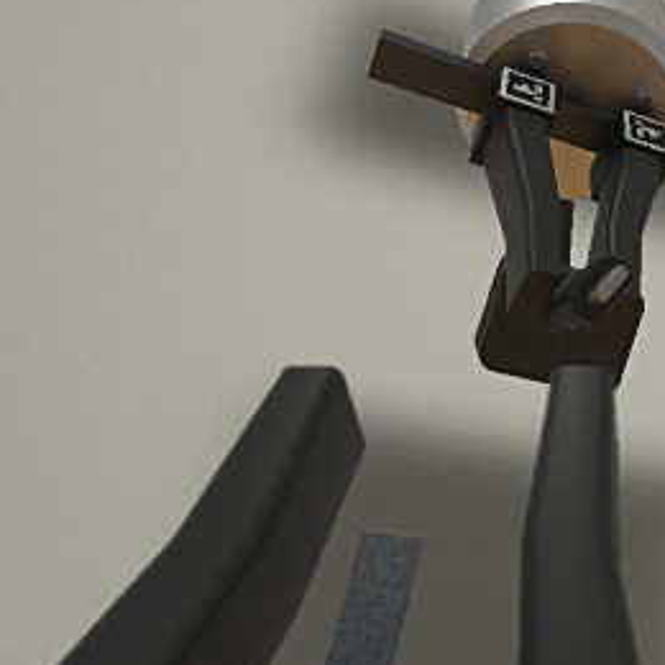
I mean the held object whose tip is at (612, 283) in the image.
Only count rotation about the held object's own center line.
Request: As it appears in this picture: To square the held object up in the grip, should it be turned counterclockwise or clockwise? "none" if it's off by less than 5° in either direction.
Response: Counterclockwise
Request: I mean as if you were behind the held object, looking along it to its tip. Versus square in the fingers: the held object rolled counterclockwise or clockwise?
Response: Counterclockwise
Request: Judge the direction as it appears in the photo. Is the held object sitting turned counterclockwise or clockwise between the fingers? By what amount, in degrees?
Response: Clockwise, 27°
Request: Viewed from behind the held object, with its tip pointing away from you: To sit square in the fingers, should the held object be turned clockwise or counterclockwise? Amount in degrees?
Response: Clockwise, 27°
